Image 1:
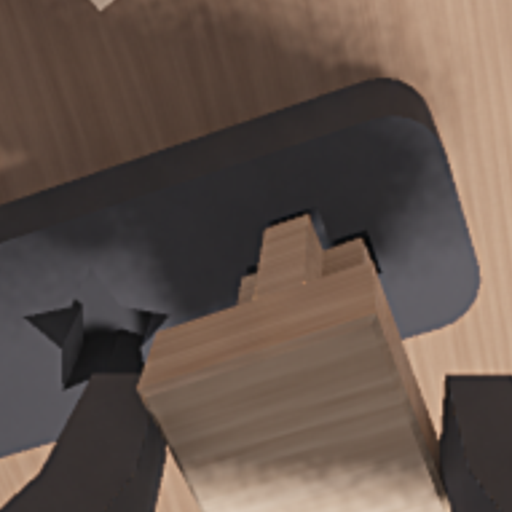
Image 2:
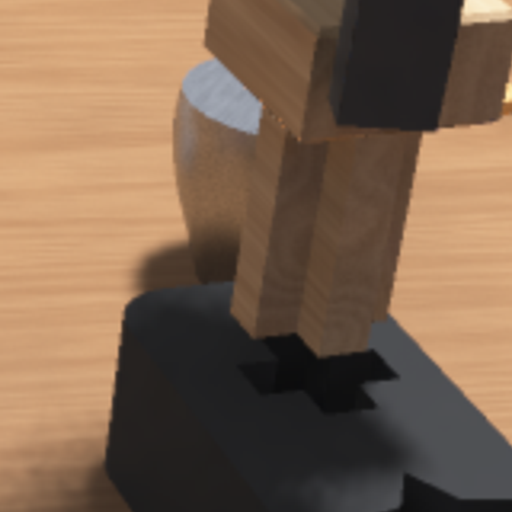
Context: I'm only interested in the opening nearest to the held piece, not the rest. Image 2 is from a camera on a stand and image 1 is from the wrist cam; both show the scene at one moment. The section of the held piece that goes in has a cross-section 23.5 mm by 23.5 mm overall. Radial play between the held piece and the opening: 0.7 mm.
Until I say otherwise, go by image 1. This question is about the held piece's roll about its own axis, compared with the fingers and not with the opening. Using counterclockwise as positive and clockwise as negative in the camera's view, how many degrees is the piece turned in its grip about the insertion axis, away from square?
+20.7°
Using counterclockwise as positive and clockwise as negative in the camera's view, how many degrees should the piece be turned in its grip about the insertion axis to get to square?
-20.7°
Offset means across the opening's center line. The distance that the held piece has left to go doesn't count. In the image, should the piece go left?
No
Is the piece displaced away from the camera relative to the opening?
No
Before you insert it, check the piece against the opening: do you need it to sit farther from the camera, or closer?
Farther
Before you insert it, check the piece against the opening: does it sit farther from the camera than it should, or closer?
Closer
